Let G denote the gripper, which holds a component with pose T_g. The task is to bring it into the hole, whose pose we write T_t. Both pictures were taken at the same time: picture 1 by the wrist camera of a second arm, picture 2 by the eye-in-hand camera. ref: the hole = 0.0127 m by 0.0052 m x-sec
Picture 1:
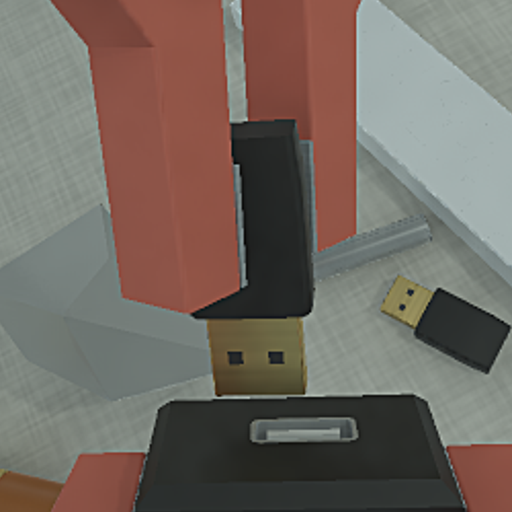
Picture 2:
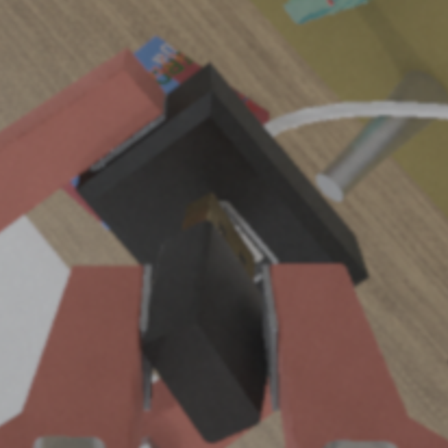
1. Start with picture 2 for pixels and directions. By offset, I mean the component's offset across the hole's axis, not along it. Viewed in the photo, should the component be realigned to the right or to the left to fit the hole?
Right
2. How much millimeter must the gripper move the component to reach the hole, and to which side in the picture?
2.0 mm to the right
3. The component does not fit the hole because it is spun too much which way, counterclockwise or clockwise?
clockwise
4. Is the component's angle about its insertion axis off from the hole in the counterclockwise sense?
No.
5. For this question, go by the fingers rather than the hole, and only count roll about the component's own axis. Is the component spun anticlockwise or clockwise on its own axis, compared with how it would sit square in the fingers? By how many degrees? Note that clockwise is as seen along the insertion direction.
31 degrees anticlockwise
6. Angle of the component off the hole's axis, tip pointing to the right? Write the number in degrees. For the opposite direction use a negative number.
6
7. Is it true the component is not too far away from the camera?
Yes
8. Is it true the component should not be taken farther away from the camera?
No
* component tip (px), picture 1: (261, 388)
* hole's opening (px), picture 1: (303, 430)
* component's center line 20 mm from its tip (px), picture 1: (247, 248)
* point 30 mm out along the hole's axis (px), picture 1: (292, 210)
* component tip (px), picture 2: (221, 230)
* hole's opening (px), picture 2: (235, 242)
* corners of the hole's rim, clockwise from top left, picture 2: (196, 221), (223, 202), (275, 263), (248, 282)
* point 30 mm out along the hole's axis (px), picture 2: (246, 359)
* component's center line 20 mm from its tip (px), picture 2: (211, 307)
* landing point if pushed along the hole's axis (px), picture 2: (220, 213)
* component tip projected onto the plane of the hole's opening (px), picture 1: (263, 426)
